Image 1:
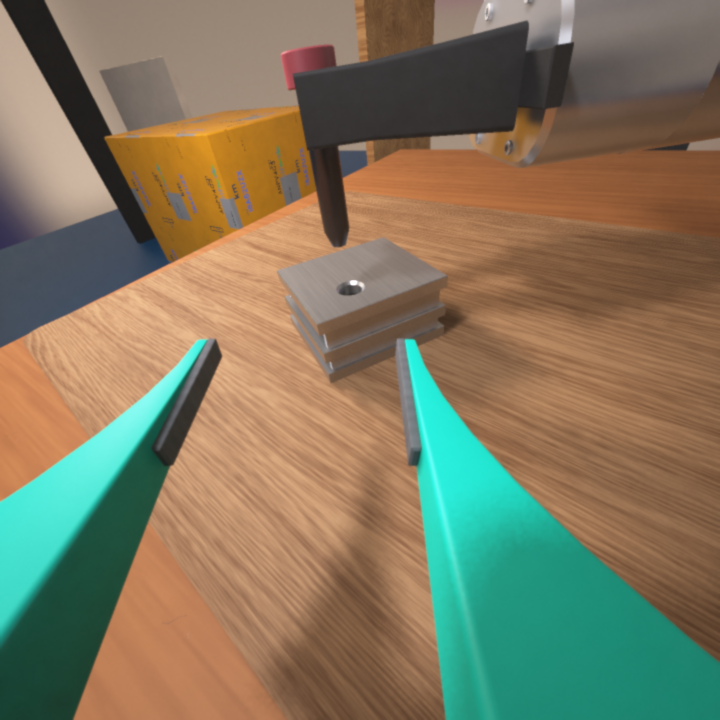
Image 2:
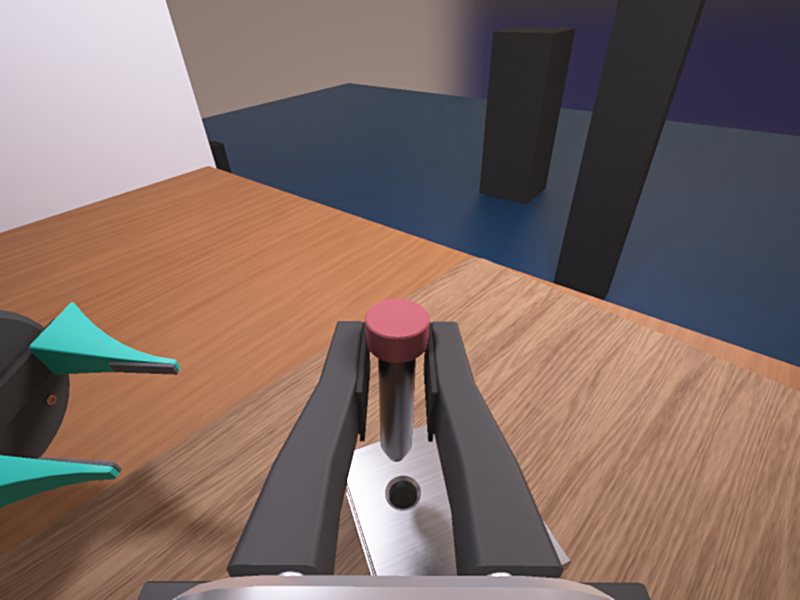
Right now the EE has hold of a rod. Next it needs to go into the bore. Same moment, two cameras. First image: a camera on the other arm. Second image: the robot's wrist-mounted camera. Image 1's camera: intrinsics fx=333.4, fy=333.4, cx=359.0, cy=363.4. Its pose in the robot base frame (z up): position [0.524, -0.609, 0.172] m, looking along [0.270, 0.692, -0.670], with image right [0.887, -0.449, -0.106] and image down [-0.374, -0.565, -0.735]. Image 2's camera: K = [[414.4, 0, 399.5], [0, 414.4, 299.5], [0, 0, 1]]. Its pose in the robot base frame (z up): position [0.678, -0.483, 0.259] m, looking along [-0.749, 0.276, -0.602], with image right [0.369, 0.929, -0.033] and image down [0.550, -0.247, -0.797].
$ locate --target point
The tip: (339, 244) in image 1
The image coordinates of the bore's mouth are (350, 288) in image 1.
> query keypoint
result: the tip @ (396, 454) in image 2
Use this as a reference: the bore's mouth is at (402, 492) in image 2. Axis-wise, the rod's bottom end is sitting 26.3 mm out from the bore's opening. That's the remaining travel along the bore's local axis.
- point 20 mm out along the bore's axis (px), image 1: (345, 254)
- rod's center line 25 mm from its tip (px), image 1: (330, 191)
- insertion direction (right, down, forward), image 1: [0.11, 0.73, 0.67]
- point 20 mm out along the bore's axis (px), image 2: (401, 467)
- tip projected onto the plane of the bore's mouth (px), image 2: (398, 487)
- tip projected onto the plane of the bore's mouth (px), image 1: (346, 290)
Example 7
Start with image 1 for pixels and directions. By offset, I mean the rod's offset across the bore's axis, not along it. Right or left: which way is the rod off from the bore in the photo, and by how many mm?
Left, 2.5 mm
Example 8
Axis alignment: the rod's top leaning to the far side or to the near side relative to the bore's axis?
far side
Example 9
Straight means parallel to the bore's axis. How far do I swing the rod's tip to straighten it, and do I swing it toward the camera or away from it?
2°, away from the camera
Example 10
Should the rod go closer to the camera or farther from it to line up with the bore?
Farther
